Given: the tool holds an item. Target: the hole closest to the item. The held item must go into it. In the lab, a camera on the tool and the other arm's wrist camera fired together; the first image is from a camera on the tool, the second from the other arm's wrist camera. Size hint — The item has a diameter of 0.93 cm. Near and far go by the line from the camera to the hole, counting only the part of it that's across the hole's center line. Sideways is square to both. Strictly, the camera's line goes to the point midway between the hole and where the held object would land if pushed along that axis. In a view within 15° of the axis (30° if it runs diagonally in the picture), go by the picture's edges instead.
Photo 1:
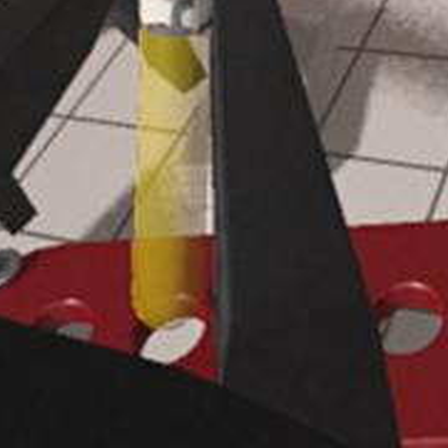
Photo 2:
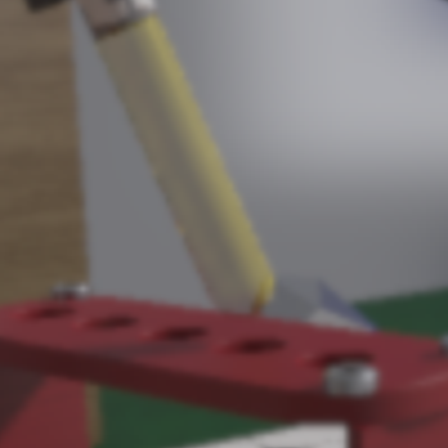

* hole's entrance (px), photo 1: [168, 328]
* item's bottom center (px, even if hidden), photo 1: [166, 321]
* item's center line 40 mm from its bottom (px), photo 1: [176, 44]
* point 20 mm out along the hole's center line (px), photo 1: [126, 223]
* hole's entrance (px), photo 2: [250, 346]
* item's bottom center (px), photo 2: [252, 313]
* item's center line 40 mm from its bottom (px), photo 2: [135, 50]
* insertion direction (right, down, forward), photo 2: [0.05, 0.99, 0.12]
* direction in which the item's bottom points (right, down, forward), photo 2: [0.40, 0.91, 0.13]
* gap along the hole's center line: 4.1 mm
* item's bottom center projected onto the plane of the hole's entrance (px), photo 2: [254, 342]
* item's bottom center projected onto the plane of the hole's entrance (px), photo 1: [174, 342]

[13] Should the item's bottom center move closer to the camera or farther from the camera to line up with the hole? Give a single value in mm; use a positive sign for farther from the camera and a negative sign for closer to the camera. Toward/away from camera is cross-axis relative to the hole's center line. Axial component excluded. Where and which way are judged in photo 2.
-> -2.6

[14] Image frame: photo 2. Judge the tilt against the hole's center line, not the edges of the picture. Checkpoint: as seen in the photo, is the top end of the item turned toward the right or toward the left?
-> left
